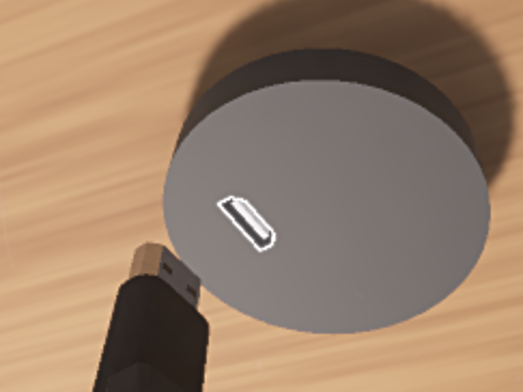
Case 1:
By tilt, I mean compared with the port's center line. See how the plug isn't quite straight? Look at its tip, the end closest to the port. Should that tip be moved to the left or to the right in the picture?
Right
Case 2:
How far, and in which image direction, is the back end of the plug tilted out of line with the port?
3.1° to the right
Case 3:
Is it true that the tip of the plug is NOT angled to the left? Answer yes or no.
no
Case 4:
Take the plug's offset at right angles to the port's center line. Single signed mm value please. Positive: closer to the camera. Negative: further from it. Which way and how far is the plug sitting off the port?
10.3
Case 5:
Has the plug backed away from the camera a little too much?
No
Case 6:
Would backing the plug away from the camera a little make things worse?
No
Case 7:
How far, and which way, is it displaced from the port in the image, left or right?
12.5 mm left
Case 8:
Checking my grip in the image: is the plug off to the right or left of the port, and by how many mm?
Left, 12.5 mm
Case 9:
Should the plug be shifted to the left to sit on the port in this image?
No
